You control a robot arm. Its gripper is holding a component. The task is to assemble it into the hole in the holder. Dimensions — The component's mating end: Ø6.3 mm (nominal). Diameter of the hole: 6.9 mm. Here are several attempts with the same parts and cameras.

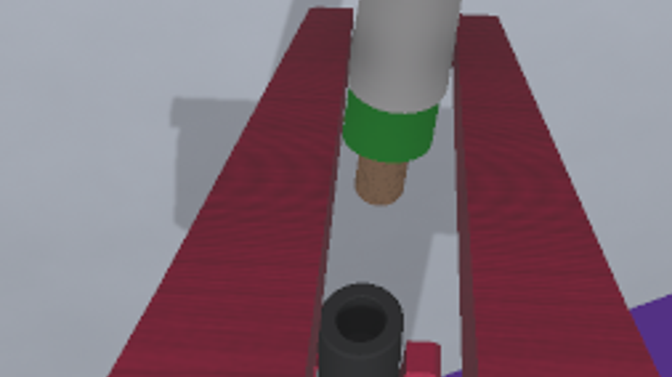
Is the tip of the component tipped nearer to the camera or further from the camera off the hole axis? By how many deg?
6° nearer

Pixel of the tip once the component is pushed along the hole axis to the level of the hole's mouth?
(371, 311)

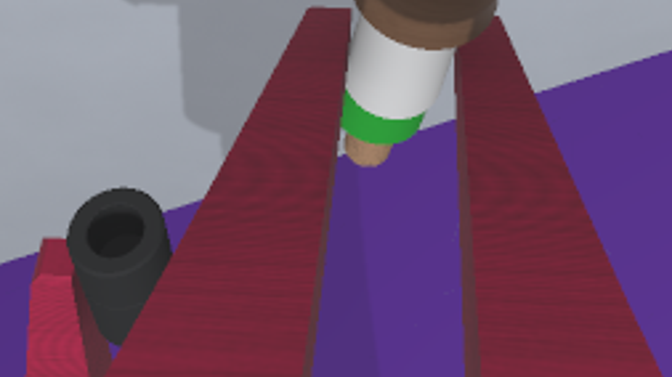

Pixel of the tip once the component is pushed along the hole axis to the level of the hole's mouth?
(366, 153)

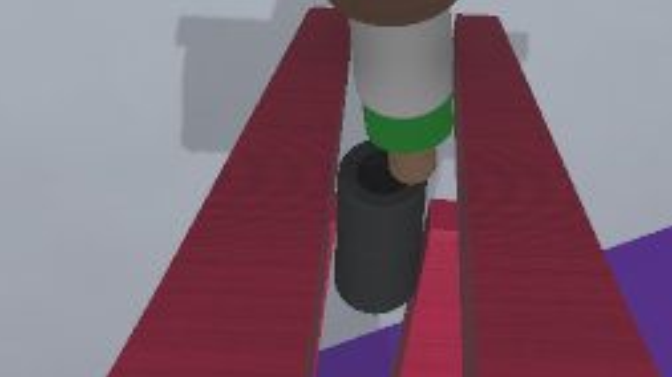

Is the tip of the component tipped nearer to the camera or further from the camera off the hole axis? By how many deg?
4° further

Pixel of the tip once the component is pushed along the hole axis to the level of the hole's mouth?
(412, 173)

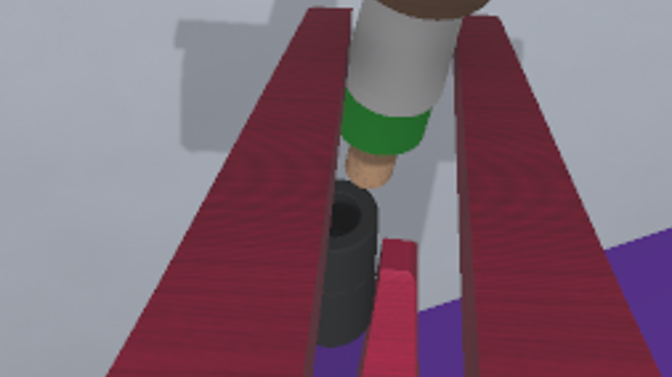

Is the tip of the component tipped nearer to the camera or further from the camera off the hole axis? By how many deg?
0°

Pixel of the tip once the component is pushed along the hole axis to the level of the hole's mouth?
(365, 224)

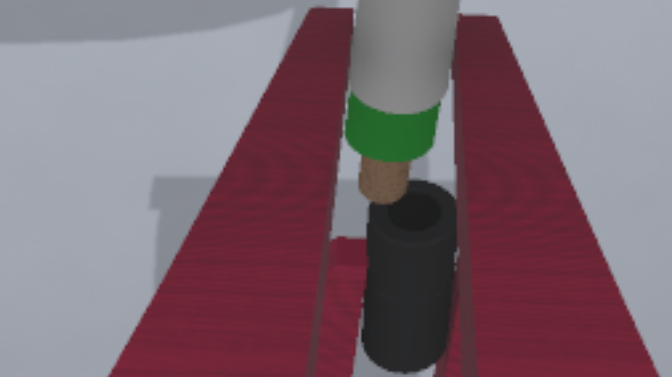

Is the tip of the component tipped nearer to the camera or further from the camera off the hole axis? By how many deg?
3° further

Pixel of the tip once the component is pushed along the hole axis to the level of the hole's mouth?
(381, 205)

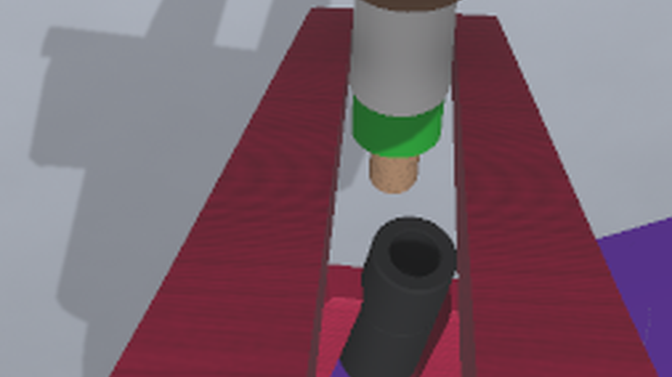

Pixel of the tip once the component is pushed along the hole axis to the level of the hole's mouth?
(376, 225)

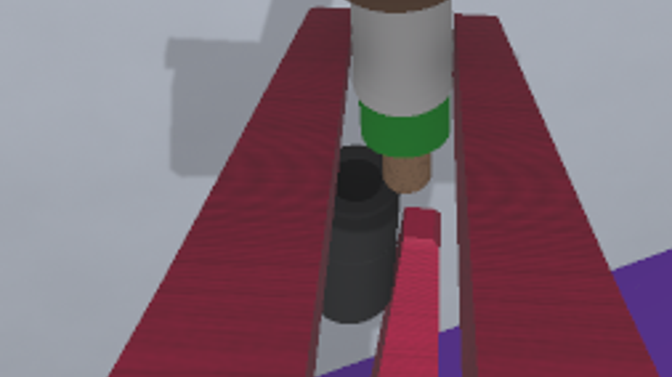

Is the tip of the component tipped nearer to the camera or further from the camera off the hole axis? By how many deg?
0°

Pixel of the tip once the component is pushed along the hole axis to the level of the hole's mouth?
(406, 186)

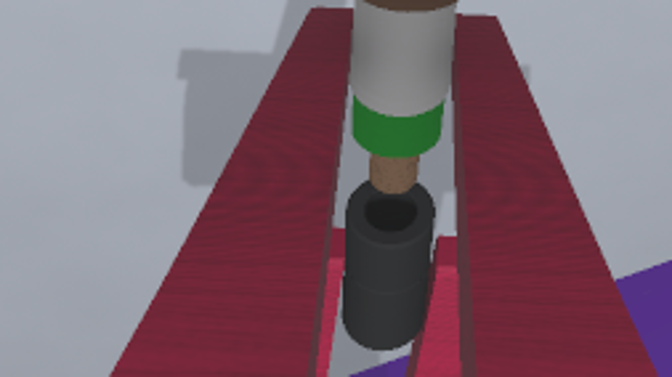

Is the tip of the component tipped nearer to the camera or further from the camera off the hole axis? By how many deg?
0°

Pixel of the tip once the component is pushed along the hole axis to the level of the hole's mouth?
(390, 208)
